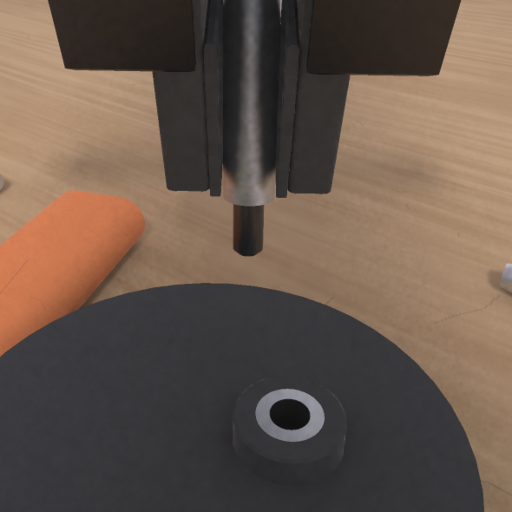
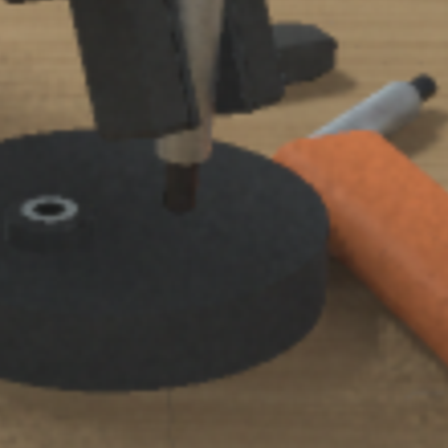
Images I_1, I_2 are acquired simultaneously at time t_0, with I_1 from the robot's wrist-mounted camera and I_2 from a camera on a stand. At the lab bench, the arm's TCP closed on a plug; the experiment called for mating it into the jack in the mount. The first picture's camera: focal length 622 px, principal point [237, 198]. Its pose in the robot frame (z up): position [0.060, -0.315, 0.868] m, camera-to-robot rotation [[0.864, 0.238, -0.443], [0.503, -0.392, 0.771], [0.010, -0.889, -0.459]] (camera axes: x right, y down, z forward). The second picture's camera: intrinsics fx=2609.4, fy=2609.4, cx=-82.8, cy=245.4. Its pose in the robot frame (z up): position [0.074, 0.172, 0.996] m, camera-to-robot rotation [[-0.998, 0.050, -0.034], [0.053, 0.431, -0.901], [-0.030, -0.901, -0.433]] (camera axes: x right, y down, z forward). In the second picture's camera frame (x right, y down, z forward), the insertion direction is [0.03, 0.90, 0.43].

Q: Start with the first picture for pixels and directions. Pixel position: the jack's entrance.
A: [289, 414]

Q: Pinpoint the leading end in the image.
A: [247, 251]

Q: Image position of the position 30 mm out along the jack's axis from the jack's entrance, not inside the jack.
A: [301, 240]

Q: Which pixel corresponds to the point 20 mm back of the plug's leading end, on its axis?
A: [249, 147]

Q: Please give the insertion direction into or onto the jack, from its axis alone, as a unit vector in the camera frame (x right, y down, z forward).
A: [-0.01, 0.89, 0.46]

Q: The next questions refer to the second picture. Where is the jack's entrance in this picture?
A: [49, 209]

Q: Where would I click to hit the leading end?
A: [178, 208]

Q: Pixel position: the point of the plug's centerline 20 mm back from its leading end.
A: [187, 103]

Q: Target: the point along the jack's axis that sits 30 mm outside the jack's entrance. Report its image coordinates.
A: [48, 54]

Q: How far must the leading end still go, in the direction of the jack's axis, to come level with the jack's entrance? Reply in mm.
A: 9.6 mm

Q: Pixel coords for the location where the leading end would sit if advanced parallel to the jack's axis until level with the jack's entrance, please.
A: [178, 258]

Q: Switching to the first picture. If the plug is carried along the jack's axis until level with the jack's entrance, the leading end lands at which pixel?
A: [247, 294]

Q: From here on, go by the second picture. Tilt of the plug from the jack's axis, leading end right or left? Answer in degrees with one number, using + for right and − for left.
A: -3

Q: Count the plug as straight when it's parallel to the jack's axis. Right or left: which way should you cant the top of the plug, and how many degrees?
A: Left, 3 degrees

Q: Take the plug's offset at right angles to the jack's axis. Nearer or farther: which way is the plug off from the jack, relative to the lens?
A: Nearer

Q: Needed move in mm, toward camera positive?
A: -20.1 mm

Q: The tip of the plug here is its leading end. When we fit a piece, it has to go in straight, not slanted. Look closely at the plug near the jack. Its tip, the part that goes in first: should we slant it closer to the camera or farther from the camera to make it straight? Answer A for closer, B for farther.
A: A

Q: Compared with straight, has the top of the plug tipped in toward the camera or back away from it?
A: It has tipped 4 degrees in toward the camera.

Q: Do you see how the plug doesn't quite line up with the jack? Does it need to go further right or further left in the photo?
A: It needs to go further left.

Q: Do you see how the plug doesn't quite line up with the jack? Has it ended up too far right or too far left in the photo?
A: It's ended up too far right.
